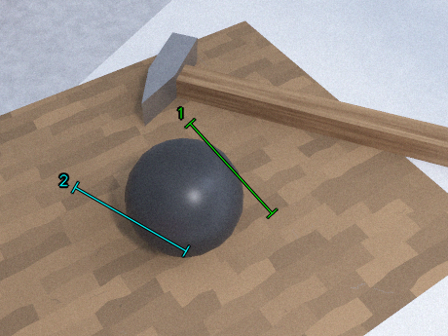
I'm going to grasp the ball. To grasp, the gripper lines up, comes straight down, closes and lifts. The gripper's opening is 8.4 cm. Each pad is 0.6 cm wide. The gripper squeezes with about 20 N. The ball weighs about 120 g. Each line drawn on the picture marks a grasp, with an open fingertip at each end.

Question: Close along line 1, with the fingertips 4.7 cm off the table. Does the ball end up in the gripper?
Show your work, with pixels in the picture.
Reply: Open fingertips: (190, 123) and (272, 213)
Way in: clear.
The fingers overlap it by 1.1 cm from their tips.
They meet a corner or a slope.
That's too steep for friction to hold.
Answer: No
